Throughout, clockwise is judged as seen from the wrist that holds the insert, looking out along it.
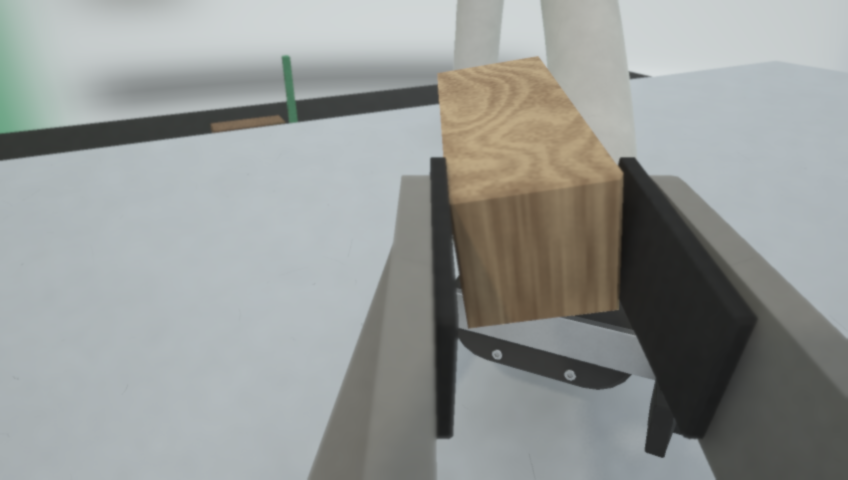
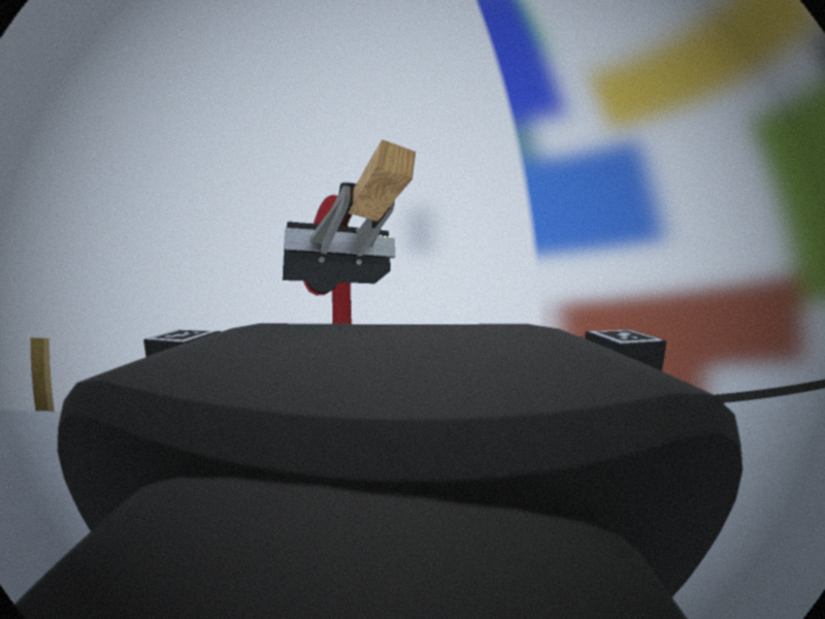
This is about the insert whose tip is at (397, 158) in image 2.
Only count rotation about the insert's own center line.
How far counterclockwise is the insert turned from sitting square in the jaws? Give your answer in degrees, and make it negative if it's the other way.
10
